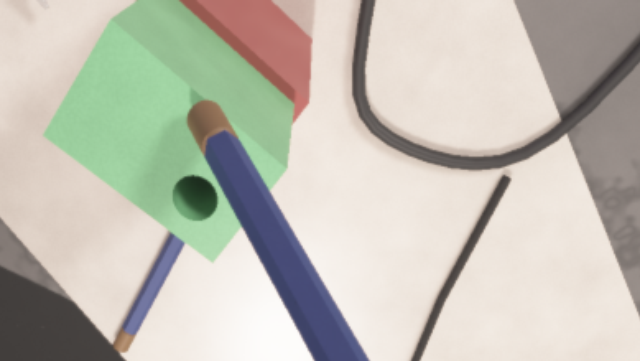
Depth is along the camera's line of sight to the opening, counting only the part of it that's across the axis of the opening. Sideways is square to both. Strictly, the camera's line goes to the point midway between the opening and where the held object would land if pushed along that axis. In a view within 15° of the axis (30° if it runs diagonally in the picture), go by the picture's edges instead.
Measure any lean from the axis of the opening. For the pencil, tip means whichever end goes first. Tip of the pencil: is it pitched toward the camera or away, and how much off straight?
Toward, 5.2°

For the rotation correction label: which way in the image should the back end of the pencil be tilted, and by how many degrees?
Left, 28.2°

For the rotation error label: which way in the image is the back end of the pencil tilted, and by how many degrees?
Right, 28.2°

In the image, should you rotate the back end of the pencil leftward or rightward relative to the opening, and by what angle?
Leftward, 28.2°

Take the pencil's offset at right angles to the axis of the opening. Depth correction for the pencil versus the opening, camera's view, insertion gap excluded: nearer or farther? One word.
farther

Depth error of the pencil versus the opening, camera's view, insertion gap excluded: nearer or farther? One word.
nearer
